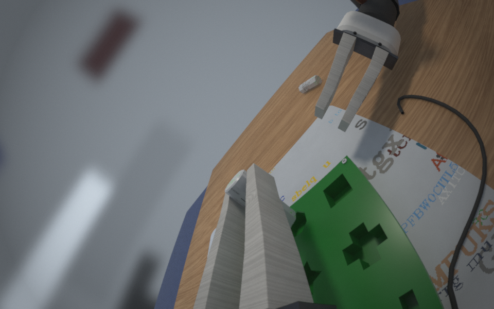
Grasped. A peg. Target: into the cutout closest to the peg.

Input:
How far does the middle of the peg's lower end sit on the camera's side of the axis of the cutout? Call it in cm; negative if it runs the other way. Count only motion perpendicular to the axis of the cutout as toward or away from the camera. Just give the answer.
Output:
+0.66

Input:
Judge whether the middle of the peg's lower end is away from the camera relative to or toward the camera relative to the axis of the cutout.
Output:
Toward

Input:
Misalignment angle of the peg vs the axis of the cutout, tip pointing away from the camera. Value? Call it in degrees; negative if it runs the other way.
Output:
-7

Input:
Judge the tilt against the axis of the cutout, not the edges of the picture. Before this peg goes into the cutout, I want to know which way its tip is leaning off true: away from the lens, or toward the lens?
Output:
Toward the lens

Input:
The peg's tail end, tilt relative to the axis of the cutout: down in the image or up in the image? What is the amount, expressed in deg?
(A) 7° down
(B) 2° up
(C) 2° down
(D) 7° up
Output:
D

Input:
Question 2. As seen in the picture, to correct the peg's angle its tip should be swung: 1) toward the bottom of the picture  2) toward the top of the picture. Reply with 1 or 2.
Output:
2

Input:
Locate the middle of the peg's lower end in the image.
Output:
(287, 222)

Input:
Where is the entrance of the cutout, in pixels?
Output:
(294, 224)
